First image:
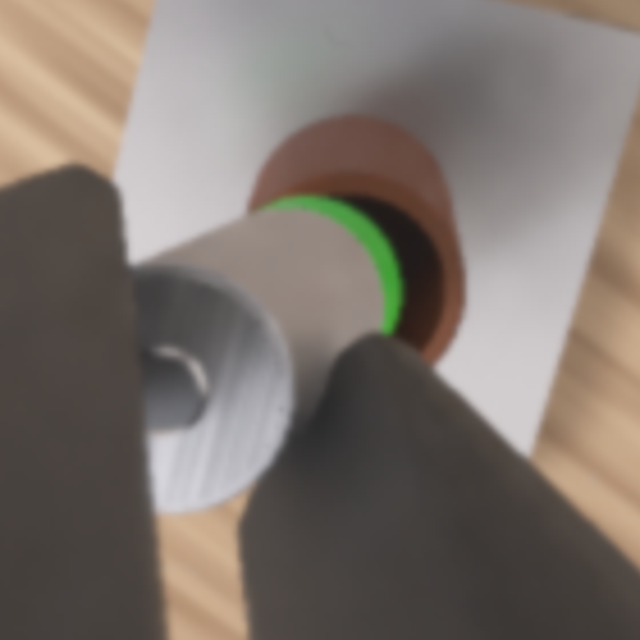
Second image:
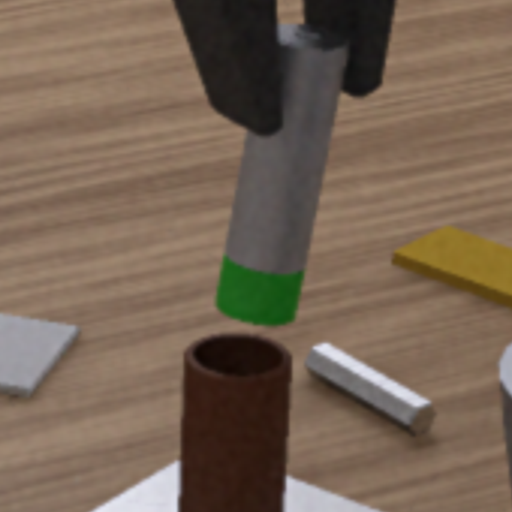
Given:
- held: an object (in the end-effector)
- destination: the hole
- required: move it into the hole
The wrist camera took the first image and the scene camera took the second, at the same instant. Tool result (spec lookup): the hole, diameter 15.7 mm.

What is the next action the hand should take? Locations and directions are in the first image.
Swing the object's back end 8 deg right and 5 deg toward the bottom of the picture, pivoting on its leading end. Move the object 3 mm right and 2 mm toward the bottom of the picture. Then slide it straight in.
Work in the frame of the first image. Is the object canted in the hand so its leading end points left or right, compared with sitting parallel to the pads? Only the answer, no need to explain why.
Right
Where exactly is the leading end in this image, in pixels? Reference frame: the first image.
(306, 290)
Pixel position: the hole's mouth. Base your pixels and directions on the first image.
(346, 291)
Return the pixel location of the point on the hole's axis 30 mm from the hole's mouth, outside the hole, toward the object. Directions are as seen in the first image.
(342, 382)
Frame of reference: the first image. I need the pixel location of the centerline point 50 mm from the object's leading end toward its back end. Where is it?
(167, 390)
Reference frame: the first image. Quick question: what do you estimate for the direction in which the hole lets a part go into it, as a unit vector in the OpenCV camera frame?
[0.12, -0.27, 0.95]
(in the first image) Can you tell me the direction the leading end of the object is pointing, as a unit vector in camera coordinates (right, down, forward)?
[0.25, -0.18, 0.95]
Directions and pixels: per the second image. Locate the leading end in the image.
(254, 311)
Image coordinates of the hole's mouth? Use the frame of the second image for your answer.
(238, 355)
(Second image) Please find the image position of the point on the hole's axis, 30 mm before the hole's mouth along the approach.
(245, 196)
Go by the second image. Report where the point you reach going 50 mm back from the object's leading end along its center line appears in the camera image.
(307, 35)
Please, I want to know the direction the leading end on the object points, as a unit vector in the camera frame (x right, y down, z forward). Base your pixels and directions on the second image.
[-0.14, 0.90, 0.40]
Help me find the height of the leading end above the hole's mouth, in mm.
7 mm
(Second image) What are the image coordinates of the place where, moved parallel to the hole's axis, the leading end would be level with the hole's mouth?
(253, 350)
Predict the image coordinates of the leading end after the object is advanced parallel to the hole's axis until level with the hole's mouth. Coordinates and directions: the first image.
(308, 271)
